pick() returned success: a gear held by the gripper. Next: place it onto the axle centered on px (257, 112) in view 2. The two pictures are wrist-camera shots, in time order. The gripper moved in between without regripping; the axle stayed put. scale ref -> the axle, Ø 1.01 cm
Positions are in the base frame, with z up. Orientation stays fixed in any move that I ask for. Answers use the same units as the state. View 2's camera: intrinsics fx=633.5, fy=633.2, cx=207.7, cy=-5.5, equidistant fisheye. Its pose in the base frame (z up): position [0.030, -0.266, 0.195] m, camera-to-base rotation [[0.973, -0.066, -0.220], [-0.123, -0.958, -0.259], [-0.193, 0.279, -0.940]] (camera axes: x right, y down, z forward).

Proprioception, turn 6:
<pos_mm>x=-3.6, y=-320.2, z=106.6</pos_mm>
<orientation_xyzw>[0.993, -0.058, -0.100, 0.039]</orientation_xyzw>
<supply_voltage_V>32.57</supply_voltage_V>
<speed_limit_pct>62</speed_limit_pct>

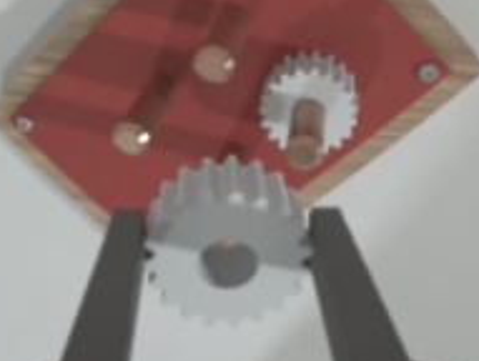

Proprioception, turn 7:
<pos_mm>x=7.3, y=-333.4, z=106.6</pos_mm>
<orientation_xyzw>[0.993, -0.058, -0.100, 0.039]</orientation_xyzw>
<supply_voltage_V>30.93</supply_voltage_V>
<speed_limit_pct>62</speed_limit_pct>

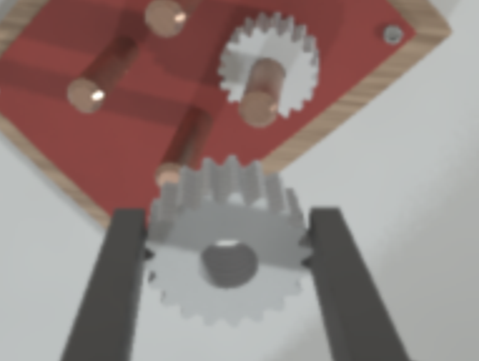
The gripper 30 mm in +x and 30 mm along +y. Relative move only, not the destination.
x=30.0, y=30.0, z=0.0

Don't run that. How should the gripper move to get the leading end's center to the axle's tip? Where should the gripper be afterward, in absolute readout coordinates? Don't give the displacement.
x=7.3, y=-333.4, z=59.6

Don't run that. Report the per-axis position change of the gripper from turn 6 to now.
x=10.9, y=-13.2, z=0.0
